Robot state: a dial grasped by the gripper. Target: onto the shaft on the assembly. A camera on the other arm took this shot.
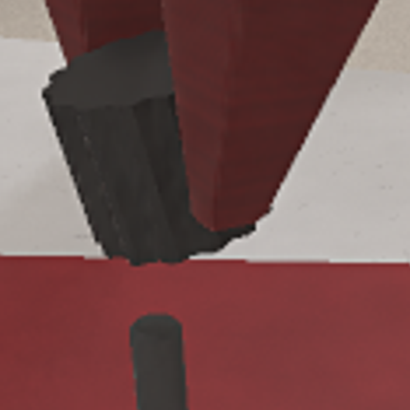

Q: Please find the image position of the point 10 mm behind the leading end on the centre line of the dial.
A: (158, 128)

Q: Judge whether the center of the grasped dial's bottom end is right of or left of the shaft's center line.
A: Right

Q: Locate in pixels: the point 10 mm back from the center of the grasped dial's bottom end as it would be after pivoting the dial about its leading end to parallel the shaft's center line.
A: (178, 124)

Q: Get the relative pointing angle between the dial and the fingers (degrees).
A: 15.9 deg

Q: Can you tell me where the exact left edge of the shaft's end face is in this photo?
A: (134, 325)

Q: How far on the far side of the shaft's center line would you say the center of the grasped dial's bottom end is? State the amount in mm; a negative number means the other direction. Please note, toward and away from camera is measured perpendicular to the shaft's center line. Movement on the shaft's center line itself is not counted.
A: 1.6

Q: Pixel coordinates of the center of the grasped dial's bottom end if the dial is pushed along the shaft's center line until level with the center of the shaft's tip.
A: (191, 313)

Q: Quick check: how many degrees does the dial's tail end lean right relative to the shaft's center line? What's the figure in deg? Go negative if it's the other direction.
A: -11.2

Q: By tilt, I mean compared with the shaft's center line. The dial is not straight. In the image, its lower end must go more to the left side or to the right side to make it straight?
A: left

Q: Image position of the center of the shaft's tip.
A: (155, 323)

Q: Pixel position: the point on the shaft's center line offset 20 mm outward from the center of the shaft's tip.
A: (138, 151)

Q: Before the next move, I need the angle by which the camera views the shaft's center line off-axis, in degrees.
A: 58.9 deg

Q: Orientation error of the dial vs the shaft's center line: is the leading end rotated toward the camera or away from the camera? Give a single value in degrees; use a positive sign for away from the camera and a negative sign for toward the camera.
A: 1.8

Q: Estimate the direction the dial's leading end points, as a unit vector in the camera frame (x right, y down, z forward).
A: [0.18, 0.79, 0.59]

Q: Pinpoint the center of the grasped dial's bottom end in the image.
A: (184, 215)
